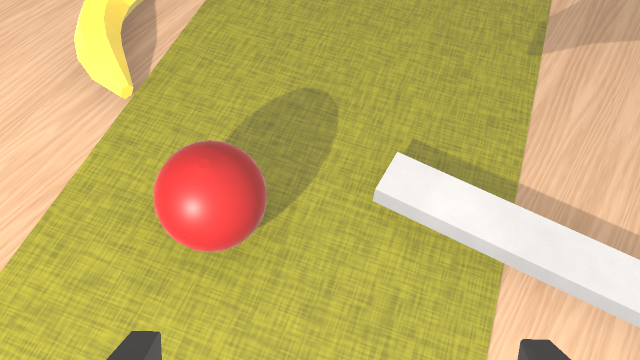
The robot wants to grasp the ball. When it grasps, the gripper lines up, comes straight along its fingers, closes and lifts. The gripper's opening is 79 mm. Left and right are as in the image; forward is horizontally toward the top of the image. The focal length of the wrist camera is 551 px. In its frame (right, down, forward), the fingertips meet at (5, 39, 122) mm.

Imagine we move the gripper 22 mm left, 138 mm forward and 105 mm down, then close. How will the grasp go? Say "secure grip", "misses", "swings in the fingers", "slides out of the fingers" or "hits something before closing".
hits something before closing

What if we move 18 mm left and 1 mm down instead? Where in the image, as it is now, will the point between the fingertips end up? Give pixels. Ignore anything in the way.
(259, 356)

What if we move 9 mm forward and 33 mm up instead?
(354, 252)

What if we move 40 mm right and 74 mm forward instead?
(469, 110)

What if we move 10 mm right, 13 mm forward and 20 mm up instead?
(396, 263)
